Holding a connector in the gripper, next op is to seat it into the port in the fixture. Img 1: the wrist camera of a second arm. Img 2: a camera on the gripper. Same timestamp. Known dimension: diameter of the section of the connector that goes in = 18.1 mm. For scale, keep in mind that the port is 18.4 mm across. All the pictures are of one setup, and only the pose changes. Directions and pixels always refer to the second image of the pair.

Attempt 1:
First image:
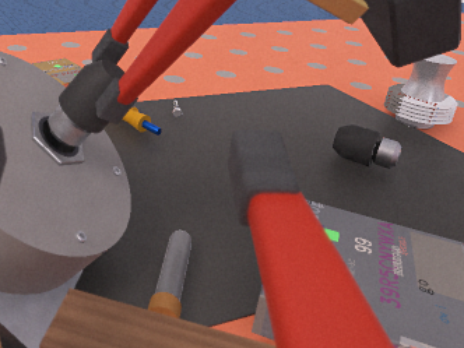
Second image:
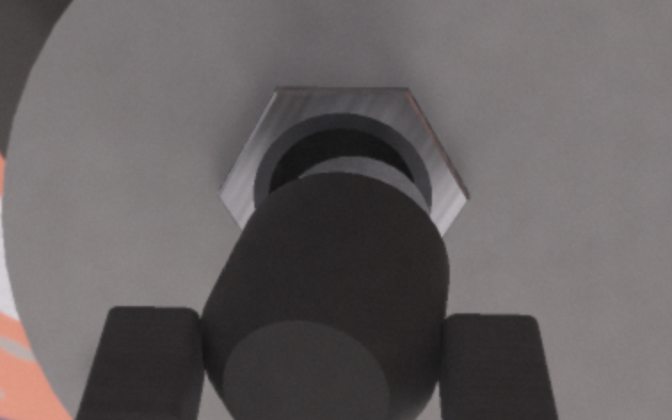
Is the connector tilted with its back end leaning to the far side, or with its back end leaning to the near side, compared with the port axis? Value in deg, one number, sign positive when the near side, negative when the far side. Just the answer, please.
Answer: -2

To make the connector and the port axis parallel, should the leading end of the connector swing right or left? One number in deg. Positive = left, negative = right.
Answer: 5

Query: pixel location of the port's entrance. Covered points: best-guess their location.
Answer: (342, 198)

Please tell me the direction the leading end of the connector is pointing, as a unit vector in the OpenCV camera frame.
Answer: [0.17, -0.44, 0.88]

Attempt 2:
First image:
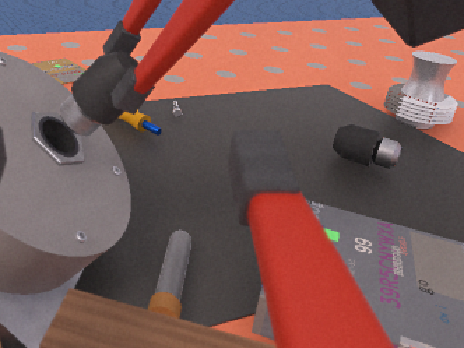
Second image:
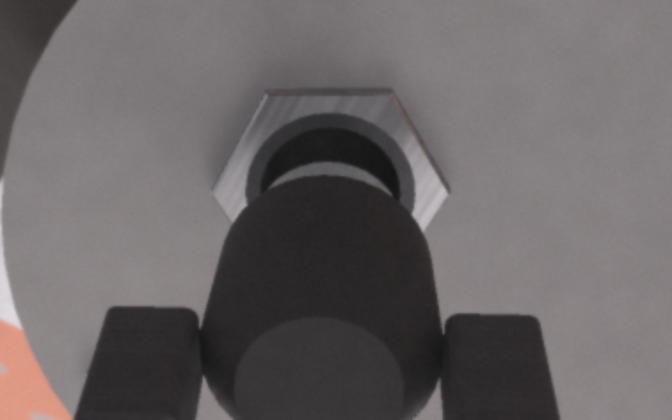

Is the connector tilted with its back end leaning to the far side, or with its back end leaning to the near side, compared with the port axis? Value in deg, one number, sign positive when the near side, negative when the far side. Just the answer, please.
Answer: 0

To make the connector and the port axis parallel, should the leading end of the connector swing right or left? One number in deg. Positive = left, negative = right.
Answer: 0

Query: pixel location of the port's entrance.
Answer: (330, 194)

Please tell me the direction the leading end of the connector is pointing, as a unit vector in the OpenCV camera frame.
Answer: [0.04, -0.42, 0.91]

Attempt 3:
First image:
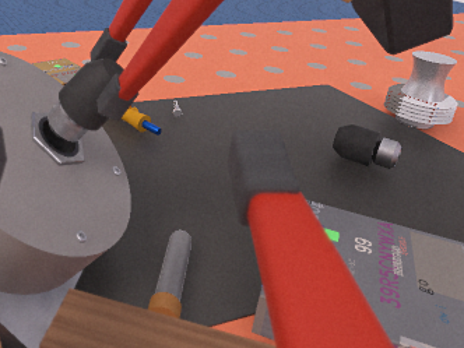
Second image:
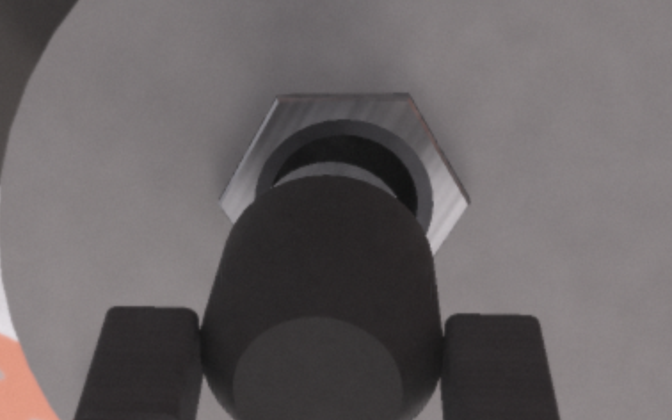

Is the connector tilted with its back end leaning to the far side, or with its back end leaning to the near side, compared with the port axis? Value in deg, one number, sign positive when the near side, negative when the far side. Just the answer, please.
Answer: 0

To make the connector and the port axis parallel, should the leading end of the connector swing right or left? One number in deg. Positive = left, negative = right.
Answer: 1

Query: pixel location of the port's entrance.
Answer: (343, 205)

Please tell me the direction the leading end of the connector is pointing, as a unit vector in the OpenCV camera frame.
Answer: [0.06, -0.42, 0.91]

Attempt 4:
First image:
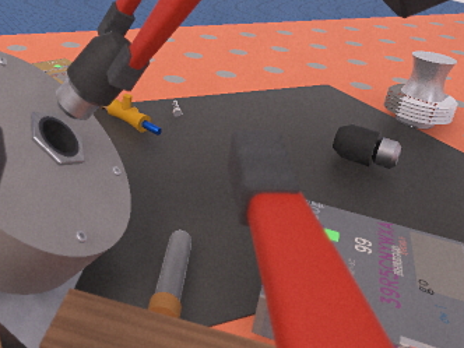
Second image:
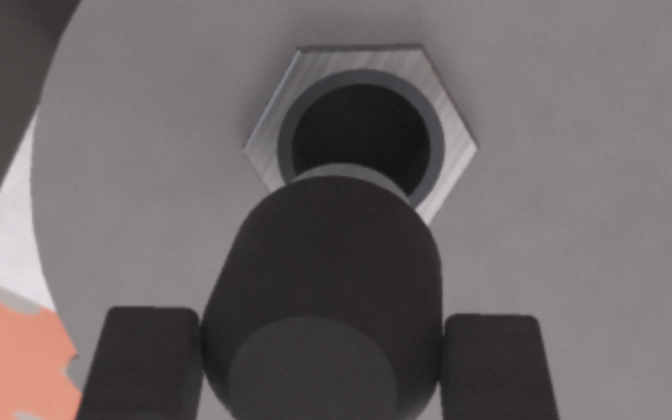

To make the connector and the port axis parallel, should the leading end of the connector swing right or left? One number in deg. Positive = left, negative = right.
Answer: 6

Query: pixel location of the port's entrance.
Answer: (360, 151)

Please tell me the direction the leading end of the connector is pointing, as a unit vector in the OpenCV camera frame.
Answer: [0.11, -0.41, 0.91]

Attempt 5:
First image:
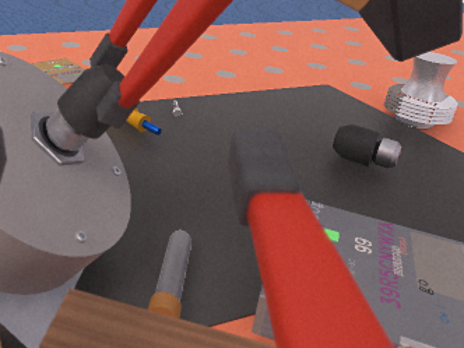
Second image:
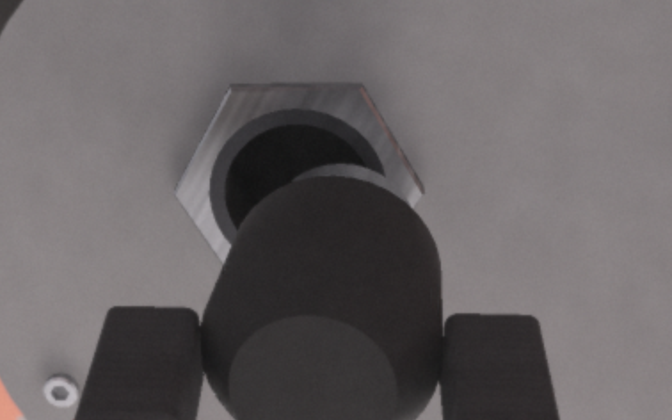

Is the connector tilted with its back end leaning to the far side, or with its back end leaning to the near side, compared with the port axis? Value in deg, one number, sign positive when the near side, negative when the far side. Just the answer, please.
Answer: 0

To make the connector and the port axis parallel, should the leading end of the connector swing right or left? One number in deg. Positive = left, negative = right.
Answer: 4

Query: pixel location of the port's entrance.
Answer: (298, 194)

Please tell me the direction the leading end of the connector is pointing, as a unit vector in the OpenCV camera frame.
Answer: [0.11, -0.41, 0.91]

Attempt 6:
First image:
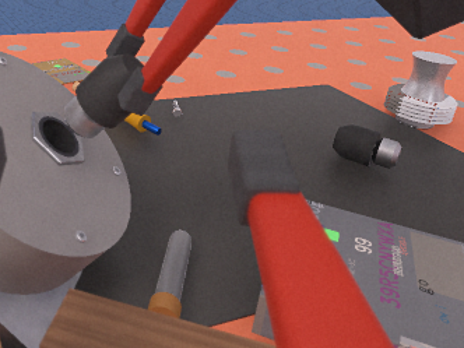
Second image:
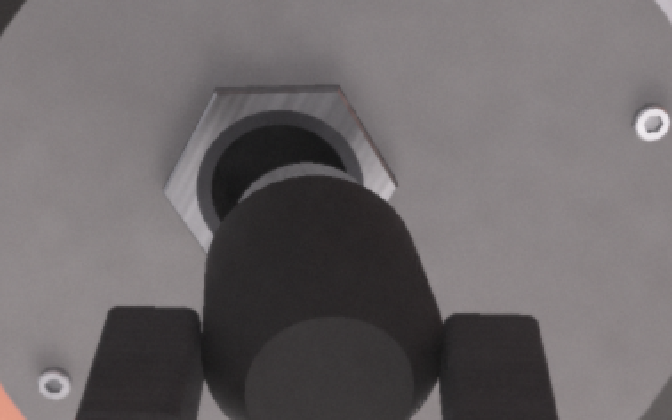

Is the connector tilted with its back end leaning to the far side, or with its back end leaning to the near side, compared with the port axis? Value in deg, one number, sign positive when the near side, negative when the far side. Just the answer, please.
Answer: 0

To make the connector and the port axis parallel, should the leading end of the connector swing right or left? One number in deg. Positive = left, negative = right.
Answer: -3

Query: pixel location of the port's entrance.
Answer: (280, 190)

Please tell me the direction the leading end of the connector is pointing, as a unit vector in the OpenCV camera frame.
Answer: [-0.06, -0.41, 0.91]
